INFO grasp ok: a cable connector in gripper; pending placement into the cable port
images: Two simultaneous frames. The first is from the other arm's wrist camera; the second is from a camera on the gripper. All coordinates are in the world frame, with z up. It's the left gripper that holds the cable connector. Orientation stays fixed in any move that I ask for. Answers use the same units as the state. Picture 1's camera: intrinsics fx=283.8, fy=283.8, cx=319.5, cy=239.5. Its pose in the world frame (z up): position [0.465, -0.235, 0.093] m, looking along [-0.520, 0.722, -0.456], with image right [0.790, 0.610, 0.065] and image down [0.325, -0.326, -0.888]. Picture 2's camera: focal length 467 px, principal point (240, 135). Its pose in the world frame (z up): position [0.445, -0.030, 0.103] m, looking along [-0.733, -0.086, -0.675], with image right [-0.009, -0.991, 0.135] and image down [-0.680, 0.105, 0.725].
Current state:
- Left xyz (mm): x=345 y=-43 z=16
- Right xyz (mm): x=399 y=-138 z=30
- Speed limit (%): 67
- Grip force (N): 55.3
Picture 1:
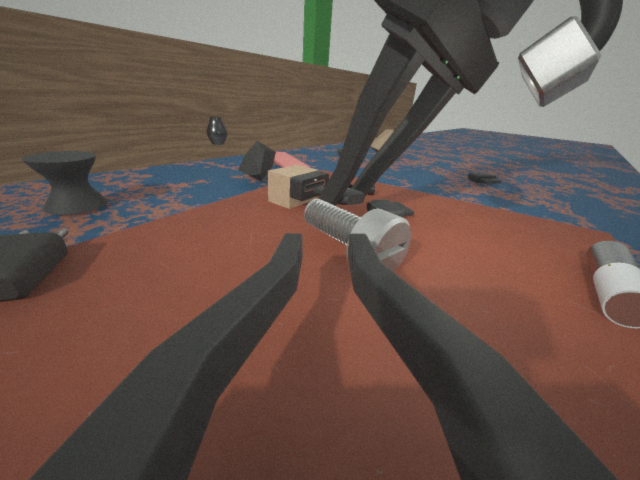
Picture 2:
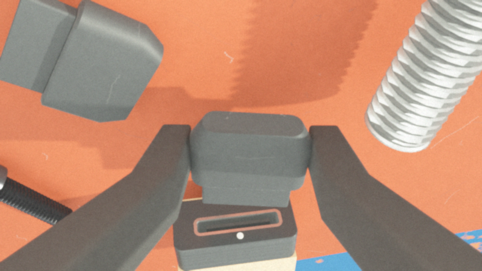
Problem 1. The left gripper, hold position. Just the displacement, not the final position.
x=0 y=0 z=0
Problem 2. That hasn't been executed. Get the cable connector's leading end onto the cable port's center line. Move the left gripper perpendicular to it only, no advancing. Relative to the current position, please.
x=0 y=2 z=0
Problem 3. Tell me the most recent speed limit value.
67%
